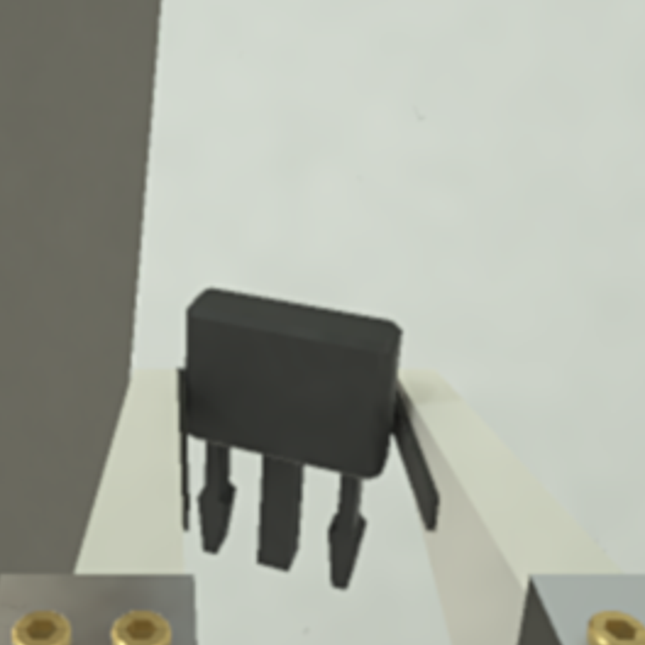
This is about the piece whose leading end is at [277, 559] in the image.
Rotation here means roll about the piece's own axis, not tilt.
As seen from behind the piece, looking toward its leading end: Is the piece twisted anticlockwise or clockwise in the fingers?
Clockwise
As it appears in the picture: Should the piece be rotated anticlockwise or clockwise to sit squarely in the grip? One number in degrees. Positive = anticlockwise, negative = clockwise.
22.3
